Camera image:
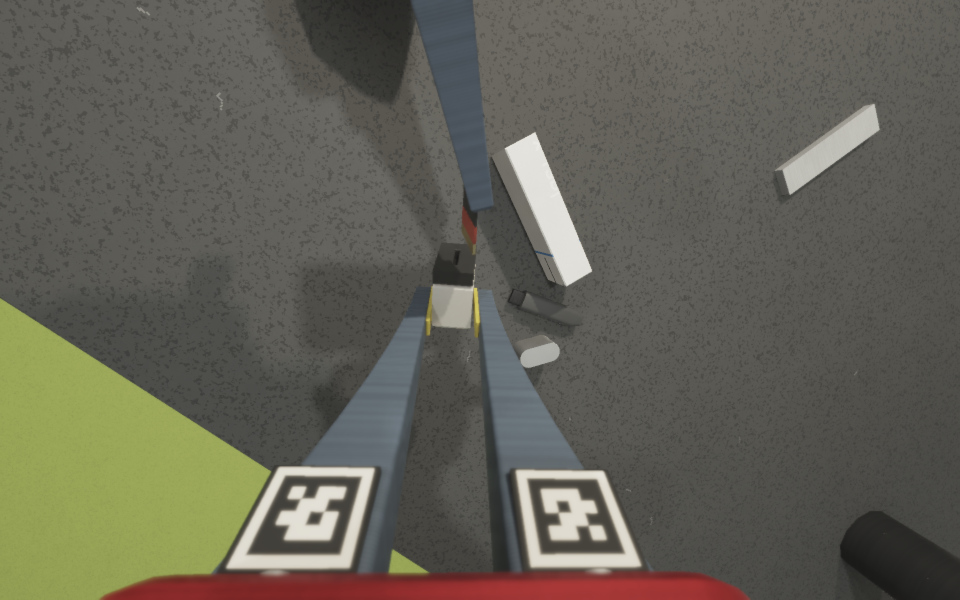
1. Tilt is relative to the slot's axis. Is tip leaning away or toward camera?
away
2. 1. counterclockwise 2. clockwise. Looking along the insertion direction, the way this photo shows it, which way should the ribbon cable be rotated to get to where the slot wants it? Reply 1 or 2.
2
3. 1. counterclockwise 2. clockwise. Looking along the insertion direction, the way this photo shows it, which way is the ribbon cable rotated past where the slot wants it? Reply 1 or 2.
1
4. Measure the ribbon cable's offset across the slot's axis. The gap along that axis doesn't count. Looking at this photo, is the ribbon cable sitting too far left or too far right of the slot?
It's sitting too far right.
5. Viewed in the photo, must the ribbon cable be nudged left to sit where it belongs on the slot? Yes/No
Yes
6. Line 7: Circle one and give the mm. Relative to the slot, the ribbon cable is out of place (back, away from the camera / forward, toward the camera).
Forward, toward the camera, 12.0 mm
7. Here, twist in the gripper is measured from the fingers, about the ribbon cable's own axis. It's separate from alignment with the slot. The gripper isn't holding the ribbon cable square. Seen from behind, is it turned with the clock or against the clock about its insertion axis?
It's turned against the clock.
